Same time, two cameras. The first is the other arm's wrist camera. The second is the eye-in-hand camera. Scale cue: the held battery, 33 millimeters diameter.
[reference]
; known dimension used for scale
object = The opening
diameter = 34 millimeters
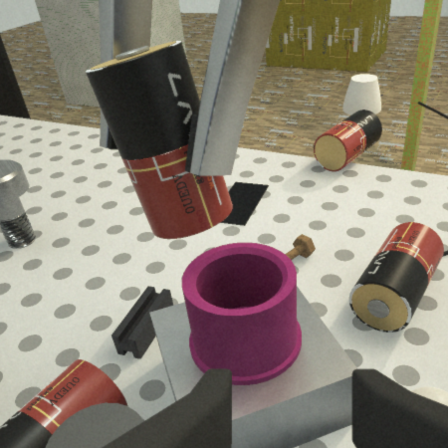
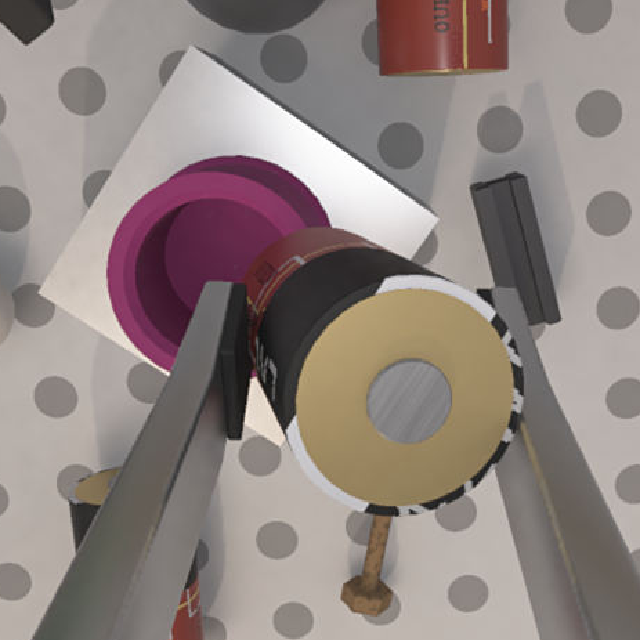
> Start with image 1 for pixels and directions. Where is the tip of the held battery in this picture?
(192, 218)
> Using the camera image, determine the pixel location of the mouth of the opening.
(238, 275)
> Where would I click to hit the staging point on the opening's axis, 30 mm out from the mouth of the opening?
(231, 209)
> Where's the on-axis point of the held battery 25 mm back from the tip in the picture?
(170, 158)
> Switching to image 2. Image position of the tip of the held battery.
(321, 312)
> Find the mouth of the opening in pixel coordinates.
(214, 281)
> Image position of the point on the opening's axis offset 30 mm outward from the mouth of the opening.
(188, 309)
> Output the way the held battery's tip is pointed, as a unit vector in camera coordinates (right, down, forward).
[-0.25, -0.23, 0.94]
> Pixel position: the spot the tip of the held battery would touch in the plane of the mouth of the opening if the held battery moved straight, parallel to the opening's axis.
(325, 296)
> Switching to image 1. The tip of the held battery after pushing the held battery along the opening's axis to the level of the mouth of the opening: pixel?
(198, 253)
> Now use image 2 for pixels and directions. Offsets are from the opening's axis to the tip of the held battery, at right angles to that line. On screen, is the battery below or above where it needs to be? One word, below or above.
below
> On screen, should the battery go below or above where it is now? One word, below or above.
above
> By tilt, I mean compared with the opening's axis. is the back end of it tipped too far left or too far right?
right
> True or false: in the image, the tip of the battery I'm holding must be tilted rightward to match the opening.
True
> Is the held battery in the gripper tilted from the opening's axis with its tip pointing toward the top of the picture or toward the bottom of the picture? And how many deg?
0 degrees
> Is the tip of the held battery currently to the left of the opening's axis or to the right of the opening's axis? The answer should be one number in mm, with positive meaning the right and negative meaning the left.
22.9
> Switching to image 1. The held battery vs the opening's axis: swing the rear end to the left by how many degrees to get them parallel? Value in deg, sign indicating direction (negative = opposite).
-10
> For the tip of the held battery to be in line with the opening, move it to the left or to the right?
right
